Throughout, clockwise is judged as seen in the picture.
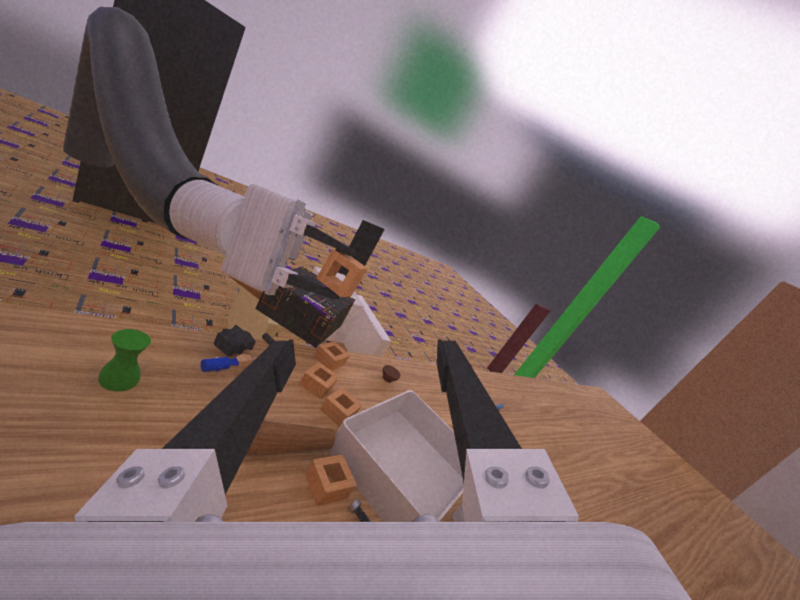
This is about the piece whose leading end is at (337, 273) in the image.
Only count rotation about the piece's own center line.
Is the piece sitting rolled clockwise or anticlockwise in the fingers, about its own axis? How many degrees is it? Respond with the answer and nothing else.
12° clockwise
